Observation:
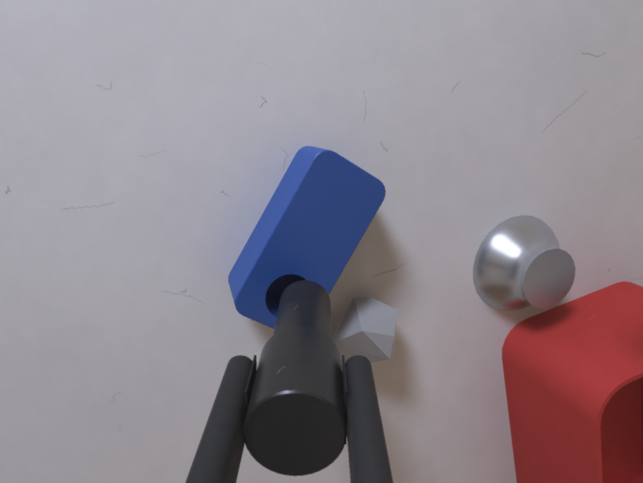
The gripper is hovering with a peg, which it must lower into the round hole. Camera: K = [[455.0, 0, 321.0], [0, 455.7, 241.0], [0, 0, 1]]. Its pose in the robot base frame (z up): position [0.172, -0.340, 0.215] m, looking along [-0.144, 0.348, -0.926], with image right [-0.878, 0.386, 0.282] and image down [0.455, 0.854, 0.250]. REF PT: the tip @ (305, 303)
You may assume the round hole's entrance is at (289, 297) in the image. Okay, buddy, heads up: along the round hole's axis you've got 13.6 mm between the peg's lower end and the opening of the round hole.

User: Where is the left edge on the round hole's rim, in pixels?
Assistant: (265, 299)
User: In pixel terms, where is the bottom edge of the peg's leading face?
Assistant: (305, 326)
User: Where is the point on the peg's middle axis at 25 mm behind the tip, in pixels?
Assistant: (302, 333)
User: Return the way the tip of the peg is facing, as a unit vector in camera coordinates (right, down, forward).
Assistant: [0.00, -0.30, 0.96]
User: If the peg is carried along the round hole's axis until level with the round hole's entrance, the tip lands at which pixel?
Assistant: (297, 292)
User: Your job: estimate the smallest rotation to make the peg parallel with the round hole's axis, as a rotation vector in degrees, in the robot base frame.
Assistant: [-5, -16, 0]
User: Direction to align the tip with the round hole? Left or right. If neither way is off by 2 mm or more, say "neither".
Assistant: Left
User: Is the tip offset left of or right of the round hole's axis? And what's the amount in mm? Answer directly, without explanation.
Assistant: Right, 3.8 mm
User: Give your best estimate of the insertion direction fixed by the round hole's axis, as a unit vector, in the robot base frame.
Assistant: [0.00, 0.00, -1.00]
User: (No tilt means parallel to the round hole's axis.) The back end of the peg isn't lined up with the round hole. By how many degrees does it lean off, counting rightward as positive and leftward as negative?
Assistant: -16°
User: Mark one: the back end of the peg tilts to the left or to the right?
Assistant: left
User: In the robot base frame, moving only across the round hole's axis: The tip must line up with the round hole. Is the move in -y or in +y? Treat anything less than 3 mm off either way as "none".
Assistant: none
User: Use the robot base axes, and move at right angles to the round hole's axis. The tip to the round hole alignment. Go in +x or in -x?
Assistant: +x
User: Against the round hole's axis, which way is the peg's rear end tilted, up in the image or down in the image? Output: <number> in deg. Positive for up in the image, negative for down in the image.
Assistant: -2
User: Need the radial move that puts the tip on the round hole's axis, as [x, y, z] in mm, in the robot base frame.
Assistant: [4.2, 0.2, 0.0]
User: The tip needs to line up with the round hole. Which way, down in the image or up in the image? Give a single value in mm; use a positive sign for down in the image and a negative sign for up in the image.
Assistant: 1.9
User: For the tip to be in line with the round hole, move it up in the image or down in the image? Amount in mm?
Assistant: Down, 1.9 mm
